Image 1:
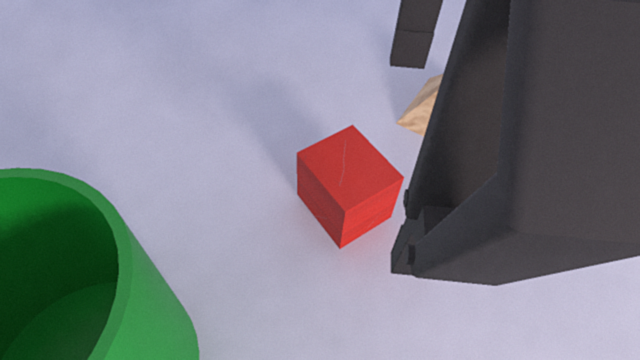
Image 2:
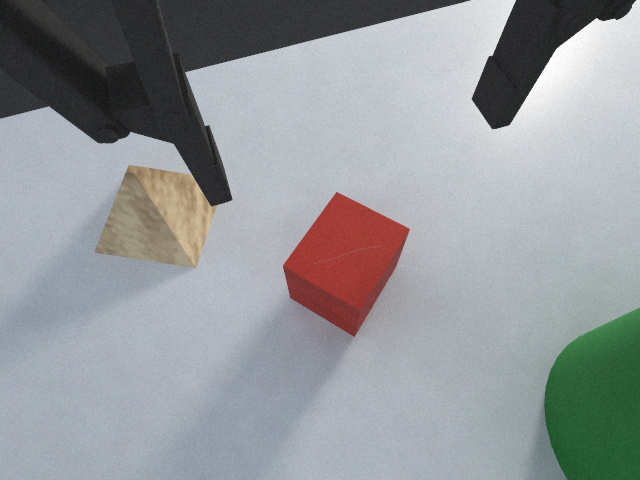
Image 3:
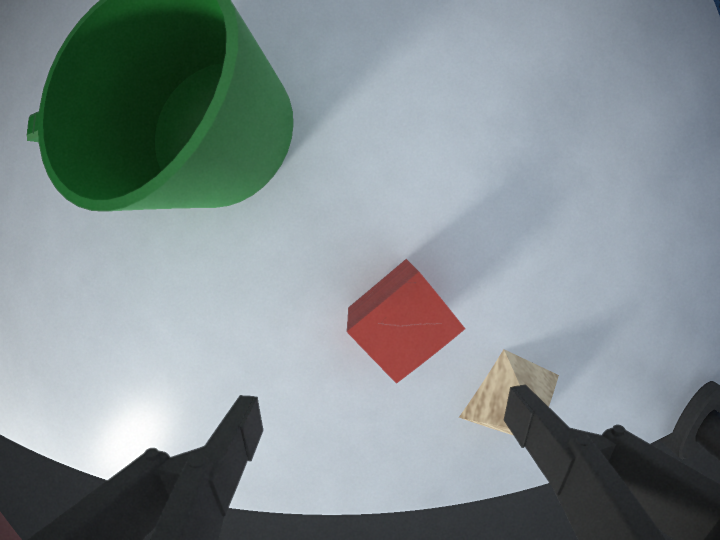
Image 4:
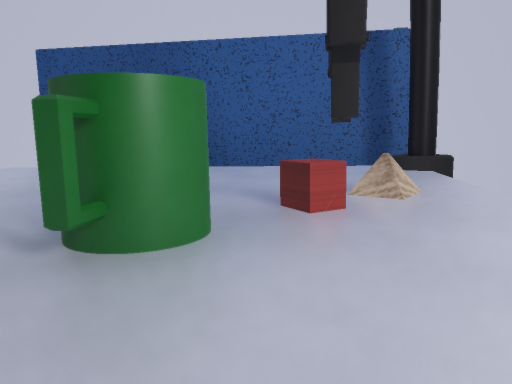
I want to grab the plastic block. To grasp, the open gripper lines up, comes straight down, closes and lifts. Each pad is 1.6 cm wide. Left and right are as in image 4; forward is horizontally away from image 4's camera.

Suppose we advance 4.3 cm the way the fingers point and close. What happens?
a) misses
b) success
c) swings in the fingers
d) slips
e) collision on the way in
d
